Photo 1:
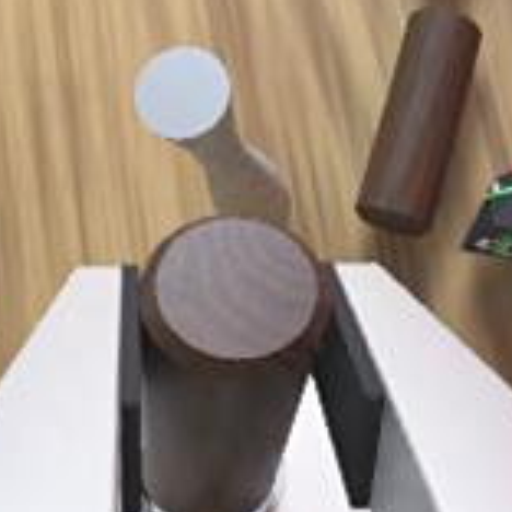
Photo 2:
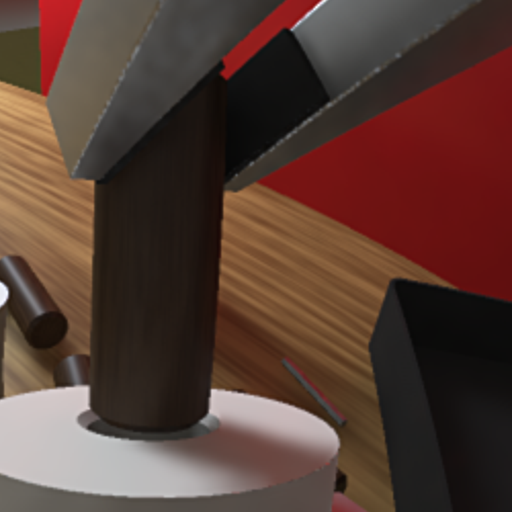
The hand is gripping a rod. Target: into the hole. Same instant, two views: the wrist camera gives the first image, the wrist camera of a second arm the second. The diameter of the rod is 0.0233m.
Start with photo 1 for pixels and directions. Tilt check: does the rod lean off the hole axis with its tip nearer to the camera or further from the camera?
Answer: further

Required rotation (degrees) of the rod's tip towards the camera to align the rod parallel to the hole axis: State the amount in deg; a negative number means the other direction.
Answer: 5
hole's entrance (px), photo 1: (208, 471)
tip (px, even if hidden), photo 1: (208, 470)
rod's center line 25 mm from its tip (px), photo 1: (216, 416)
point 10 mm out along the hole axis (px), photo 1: (213, 447)
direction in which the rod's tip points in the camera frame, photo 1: [-0.01, 0.62, 0.78]
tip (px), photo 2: (148, 415)
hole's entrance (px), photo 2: (148, 419)
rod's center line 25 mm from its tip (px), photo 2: (155, 286)
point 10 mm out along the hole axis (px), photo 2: (149, 368)
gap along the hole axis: 0.9 mm
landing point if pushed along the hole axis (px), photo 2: (148, 419)
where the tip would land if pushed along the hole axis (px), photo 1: (207, 472)

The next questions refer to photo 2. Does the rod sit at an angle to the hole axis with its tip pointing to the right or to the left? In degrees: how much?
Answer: 2° left

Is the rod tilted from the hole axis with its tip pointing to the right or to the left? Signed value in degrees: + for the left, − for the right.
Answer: 2
